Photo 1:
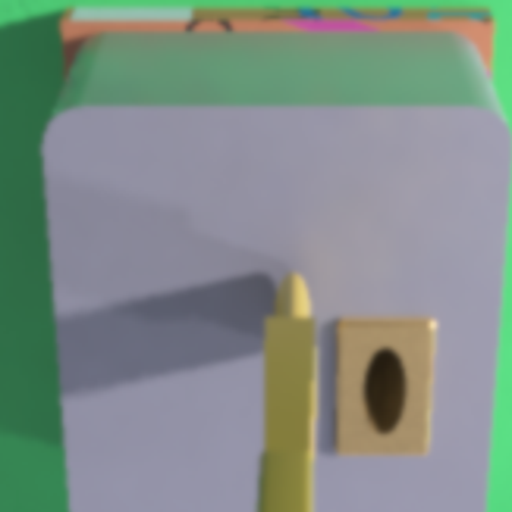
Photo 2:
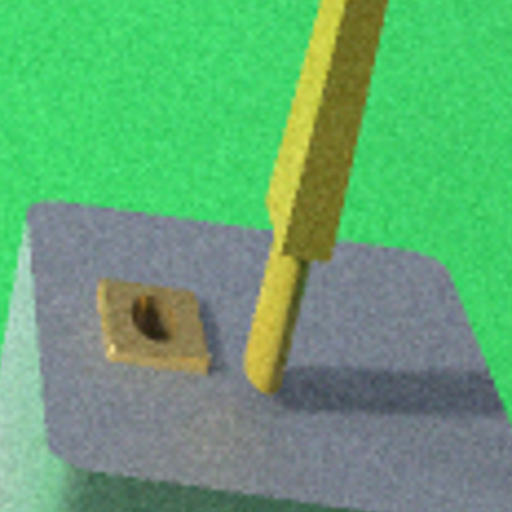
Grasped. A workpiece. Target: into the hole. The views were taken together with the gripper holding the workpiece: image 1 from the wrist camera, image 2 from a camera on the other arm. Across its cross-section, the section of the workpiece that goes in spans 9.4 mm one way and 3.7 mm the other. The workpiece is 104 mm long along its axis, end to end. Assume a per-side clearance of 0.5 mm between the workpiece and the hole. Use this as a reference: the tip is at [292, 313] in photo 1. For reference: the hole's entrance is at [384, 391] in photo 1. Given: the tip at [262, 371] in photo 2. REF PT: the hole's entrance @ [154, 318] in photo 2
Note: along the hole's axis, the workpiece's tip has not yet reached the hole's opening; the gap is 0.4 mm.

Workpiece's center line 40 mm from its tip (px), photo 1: [286, 489]
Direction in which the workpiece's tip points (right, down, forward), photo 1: [0.02, -0.51, 0.86]
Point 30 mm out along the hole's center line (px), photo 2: [207, 53]
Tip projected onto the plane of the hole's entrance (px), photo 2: [261, 375]
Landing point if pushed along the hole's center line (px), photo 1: [292, 311]

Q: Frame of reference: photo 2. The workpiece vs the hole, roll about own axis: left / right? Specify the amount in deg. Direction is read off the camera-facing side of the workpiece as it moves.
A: 0.0 deg

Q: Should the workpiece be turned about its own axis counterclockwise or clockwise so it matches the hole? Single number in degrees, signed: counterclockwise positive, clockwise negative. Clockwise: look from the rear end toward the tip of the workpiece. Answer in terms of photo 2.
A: 0.0

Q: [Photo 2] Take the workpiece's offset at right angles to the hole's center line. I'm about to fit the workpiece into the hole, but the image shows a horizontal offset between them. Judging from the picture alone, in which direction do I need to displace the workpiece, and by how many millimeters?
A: Left, 11.6 mm.

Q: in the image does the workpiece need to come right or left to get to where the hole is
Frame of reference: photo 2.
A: left

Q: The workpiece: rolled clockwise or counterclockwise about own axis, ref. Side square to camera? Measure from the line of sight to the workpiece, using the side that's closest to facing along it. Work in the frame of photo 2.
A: Counterclockwise

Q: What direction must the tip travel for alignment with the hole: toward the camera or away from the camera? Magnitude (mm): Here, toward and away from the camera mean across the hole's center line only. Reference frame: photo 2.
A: Away, 7.2 mm

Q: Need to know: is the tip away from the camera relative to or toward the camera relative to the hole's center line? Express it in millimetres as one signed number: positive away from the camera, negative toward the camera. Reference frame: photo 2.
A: -7.2

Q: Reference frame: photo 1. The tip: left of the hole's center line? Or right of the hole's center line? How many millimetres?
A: Left, 9.1 mm
